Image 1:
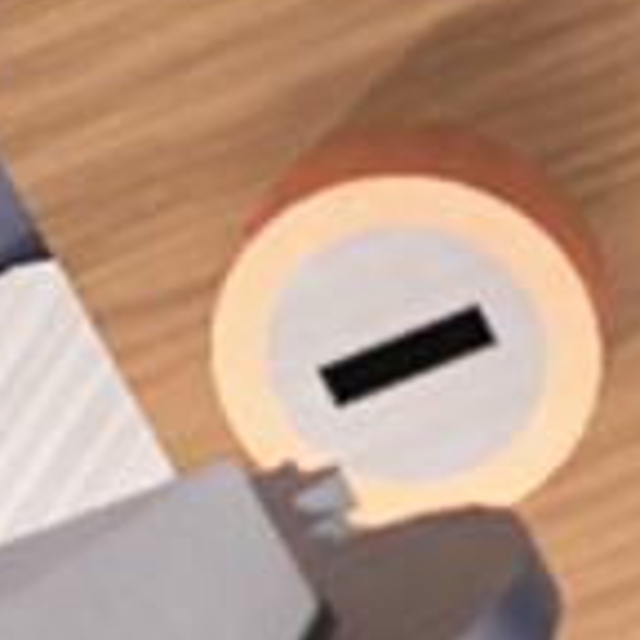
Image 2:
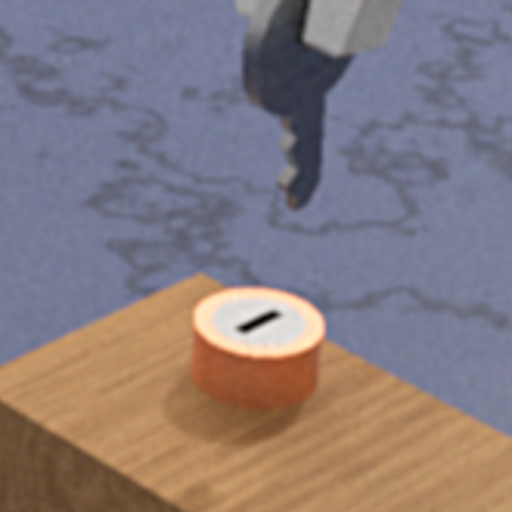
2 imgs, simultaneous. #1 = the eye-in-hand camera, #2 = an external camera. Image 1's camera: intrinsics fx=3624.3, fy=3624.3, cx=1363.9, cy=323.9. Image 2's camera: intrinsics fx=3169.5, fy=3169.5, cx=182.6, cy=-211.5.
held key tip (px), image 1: (278, 487)
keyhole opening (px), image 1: (407, 355)
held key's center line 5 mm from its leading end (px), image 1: (274, 517)
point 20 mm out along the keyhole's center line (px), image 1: (369, 502)
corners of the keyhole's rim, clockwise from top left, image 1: (315, 368), (478, 301), (499, 343), (337, 409)
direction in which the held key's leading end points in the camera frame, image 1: [-0.25, -0.23, 0.94]
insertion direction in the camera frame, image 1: [-0.15, -0.34, 0.93]
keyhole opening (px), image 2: (258, 321)
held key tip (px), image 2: (296, 205)
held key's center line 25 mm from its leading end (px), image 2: (303, 69)
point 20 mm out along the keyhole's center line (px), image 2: (269, 207)
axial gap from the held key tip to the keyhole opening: 20.1 mm
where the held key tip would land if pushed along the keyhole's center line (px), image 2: (285, 320)
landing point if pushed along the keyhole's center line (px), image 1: (325, 340)
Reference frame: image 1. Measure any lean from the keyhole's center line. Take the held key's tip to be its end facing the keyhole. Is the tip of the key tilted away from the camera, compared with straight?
Yes
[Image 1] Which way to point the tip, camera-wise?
Toward the camera.
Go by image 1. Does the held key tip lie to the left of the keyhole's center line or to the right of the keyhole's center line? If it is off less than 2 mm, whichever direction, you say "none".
left
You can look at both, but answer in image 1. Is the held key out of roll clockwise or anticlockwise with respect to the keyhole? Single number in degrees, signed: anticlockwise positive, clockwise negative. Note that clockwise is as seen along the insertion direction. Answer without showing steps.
1
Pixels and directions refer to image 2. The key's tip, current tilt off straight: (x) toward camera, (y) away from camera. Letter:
y
